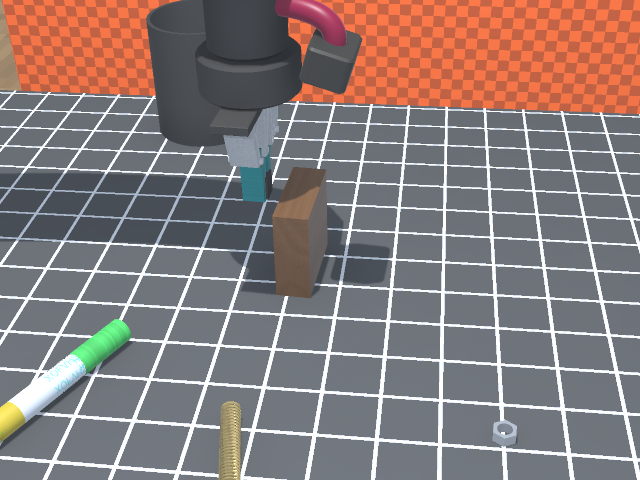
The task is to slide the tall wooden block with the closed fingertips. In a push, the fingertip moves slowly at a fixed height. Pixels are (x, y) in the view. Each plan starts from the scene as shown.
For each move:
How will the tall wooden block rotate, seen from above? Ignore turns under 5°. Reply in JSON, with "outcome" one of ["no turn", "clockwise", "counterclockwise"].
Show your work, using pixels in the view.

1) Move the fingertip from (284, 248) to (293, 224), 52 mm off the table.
Center of mass: (301, 231)
The line of the push goes through the center of mass.
That leaves almost no lever to turn it.
Answer: {"outcome": "no turn"}

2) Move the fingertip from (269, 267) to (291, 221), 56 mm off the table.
Center of mass: (301, 231)
The line of the push goes through the center of mass.
That leaves almost no lever to turn it.
Answer: {"outcome": "no turn"}
